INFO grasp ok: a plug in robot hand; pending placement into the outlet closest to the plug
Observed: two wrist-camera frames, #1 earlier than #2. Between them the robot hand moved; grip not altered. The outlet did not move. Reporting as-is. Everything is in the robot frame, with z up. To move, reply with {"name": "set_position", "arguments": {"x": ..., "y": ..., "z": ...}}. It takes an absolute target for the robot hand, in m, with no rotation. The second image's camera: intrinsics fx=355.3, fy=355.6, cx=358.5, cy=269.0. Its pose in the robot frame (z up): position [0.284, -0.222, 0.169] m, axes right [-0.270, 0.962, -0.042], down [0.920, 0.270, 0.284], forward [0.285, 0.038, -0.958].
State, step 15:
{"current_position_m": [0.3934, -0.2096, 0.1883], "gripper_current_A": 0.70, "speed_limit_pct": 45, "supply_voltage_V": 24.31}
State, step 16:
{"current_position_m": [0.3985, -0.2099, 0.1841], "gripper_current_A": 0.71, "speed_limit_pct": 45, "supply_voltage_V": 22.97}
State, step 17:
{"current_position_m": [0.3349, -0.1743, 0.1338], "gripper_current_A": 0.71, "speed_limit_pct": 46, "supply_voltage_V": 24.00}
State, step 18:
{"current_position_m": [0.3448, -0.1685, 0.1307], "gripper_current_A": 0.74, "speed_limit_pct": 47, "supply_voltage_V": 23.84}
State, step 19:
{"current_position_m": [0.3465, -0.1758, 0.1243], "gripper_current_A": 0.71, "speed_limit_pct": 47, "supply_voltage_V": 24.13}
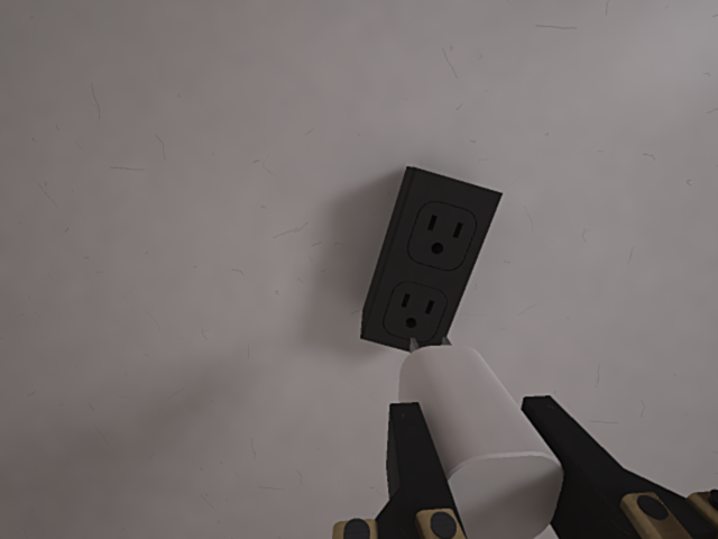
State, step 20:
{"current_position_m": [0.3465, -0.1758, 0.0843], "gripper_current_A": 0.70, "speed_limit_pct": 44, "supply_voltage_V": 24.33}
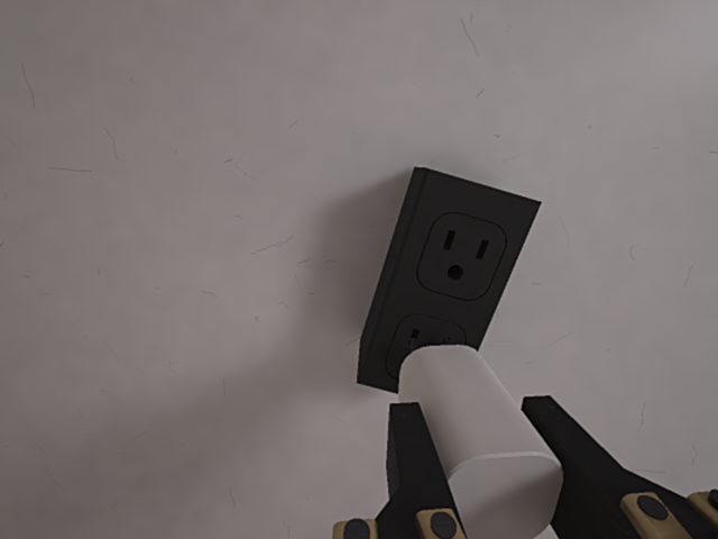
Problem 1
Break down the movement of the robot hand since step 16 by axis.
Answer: [-0.0520, 0.0341, -0.0998]
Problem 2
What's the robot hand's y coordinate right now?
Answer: -0.1758 m
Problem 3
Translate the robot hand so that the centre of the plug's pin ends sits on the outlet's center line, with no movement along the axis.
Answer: {"name": "set_position", "arguments": {"x": 0.3473, "y": -0.1757, "z": 0.0843}}
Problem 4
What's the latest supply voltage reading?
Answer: 24.33 V
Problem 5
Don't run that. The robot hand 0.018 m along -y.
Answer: {"name": "set_position", "arguments": {"x": 0.3465, "y": -0.1938, "z": 0.0843}}
